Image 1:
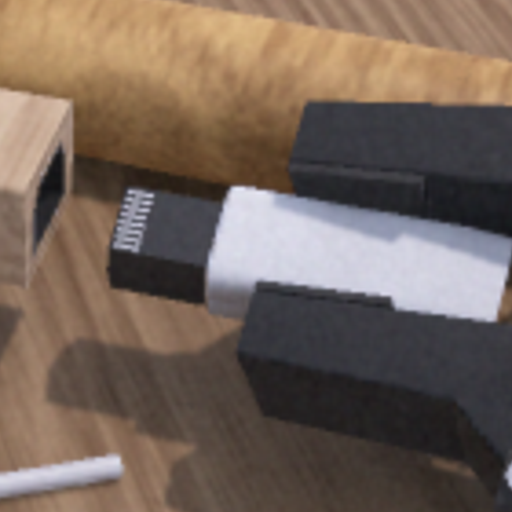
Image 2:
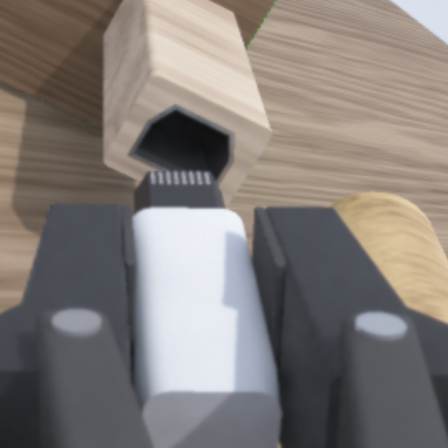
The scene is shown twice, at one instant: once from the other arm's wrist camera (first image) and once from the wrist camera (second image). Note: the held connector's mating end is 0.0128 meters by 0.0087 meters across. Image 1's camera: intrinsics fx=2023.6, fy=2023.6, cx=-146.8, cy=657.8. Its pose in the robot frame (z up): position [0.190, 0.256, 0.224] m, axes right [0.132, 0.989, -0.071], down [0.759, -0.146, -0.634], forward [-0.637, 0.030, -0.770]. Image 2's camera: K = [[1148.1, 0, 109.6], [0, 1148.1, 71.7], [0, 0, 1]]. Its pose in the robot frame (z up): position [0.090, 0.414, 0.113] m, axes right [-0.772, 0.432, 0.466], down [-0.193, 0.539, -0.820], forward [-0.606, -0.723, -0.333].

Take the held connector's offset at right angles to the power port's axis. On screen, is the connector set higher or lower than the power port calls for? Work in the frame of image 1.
lower

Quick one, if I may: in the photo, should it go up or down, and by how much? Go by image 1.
Up, 3 mm
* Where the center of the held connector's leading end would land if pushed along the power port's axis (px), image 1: (48, 218)
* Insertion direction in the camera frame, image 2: [-0.01, -0.38, 0.93]
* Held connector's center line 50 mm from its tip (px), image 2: (209, 436)
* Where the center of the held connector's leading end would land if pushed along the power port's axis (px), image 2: (173, 165)
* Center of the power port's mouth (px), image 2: (187, 147)
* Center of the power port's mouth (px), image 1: (49, 194)
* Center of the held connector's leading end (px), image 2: (177, 196)

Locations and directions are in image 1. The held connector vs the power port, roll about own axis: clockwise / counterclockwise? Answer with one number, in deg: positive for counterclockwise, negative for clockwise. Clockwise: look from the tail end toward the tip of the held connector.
27

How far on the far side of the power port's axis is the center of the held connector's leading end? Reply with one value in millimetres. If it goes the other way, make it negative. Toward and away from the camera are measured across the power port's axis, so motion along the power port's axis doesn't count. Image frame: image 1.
2

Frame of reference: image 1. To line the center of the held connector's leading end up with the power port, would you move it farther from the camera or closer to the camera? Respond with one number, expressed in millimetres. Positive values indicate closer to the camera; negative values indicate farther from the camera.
2
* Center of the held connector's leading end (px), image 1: (119, 231)

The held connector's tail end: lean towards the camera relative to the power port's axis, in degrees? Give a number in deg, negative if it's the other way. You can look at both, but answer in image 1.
-1

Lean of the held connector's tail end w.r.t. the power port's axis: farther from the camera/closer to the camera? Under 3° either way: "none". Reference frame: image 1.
none
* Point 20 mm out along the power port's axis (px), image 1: (194, 221)
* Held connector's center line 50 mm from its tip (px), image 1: (497, 302)
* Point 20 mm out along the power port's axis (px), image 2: (197, 212)

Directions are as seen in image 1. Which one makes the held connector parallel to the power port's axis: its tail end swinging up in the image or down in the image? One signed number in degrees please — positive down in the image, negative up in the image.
0
